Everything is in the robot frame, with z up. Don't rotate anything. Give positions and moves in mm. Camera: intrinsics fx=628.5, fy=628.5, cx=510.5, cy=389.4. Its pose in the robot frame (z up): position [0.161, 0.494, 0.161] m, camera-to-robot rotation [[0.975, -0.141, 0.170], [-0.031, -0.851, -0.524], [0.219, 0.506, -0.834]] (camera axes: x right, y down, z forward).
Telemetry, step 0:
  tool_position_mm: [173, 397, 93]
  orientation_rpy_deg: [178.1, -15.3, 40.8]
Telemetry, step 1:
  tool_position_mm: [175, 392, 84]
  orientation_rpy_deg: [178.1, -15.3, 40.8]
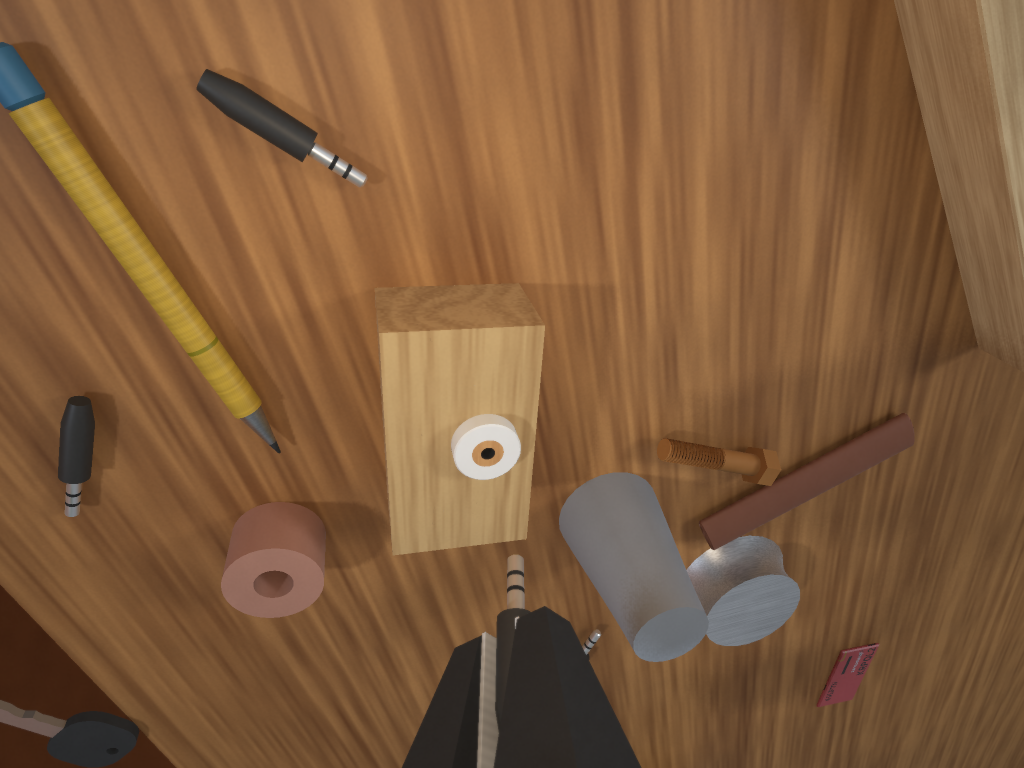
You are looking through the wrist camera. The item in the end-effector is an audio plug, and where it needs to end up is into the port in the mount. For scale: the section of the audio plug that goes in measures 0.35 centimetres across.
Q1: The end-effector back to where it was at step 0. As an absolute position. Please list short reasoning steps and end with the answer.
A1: Now at [175, 392, 84]
Move by [-2, 5, 9]
x: 175 - 2 = 173
y: 392 + 5 = 397
z: 84 + 9 = 93
Final answer: [173, 397, 93]
